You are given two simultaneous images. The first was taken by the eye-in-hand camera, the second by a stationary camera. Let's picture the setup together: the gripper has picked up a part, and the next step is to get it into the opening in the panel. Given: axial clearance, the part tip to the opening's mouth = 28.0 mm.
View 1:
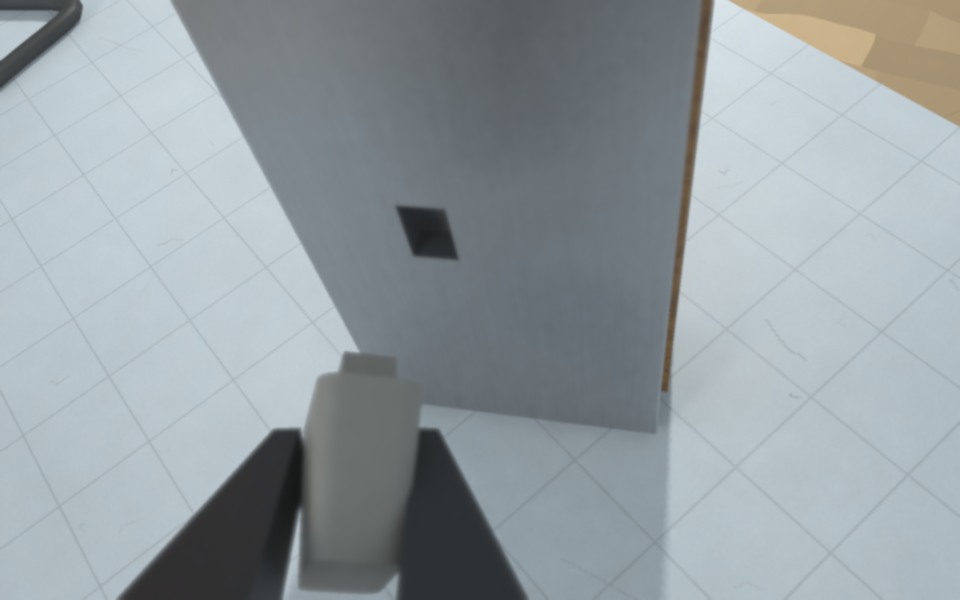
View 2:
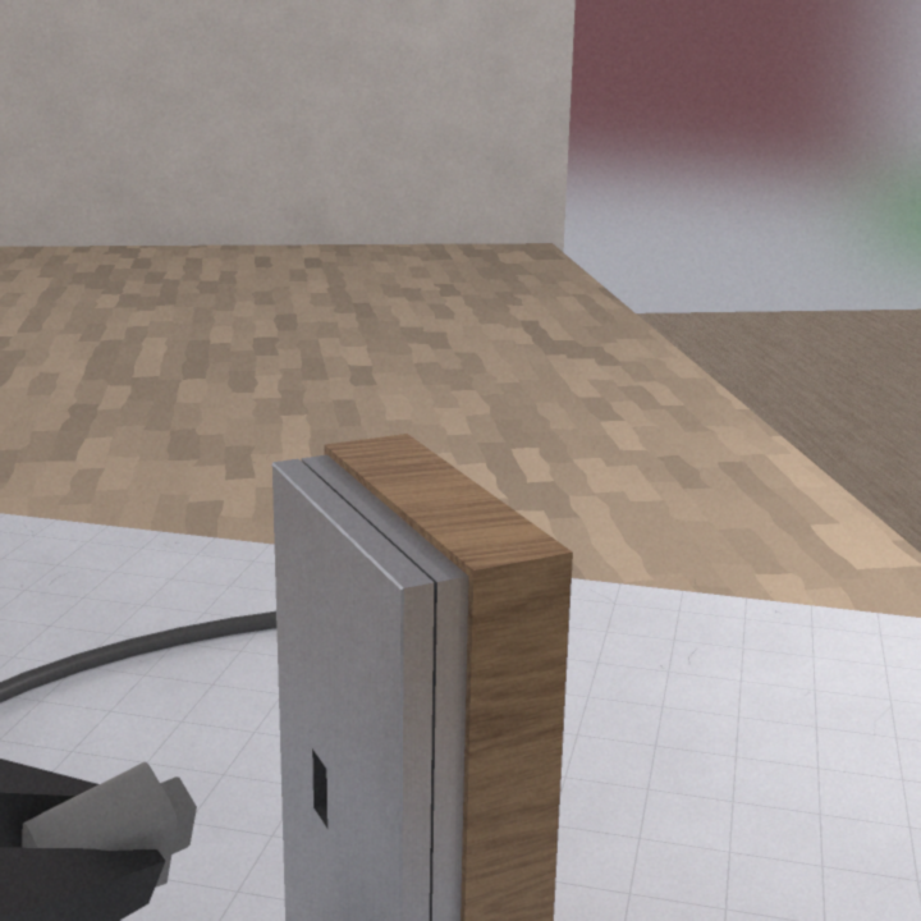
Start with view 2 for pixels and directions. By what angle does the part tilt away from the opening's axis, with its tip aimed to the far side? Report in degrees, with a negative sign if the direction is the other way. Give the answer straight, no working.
+8

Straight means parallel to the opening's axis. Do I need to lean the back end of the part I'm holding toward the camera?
No.

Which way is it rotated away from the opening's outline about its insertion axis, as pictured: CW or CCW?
CW

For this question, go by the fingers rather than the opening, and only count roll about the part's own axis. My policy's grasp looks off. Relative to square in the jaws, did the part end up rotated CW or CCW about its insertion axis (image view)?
CW

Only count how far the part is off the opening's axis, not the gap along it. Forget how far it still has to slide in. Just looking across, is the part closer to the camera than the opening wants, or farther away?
farther away

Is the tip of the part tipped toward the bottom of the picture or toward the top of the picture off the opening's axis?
Up

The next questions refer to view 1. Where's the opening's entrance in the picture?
(428, 233)

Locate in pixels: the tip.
(363, 372)

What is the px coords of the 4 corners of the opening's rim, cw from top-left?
(394, 205), (445, 208), (459, 260), (412, 256)

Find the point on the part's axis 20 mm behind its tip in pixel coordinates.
(353, 495)

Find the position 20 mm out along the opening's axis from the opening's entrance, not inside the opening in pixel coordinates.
(400, 331)

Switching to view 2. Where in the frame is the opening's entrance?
(320, 788)

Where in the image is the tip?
(185, 811)

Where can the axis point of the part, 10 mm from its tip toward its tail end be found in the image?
(139, 830)

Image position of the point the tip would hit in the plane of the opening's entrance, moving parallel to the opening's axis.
(313, 779)

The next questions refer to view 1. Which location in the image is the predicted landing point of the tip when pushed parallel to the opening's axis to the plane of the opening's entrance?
(406, 232)

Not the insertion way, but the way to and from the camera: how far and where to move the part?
2 mm closer to the camera

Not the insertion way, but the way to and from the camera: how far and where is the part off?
2 mm too far from the camera
